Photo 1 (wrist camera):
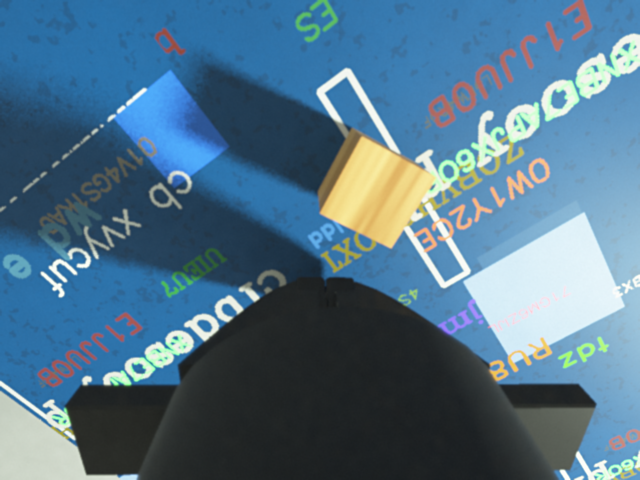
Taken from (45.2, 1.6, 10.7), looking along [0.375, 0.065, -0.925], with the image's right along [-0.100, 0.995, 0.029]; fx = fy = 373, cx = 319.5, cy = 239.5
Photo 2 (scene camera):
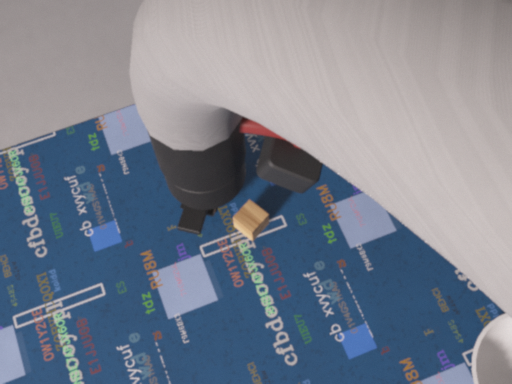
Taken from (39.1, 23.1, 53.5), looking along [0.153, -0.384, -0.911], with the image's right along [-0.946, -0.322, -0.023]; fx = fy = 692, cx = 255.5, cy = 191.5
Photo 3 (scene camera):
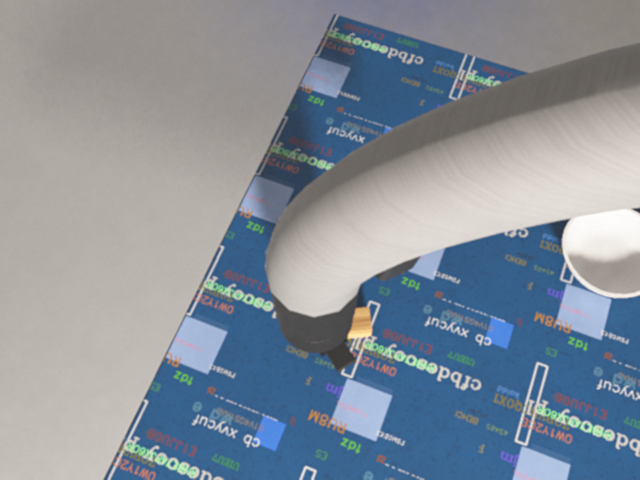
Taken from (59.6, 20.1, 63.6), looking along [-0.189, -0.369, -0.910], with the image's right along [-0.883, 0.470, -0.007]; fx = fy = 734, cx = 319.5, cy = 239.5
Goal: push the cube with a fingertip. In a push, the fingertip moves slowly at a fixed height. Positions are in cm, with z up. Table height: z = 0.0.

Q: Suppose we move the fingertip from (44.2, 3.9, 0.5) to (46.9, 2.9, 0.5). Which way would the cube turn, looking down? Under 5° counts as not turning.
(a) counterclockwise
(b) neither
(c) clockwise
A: a
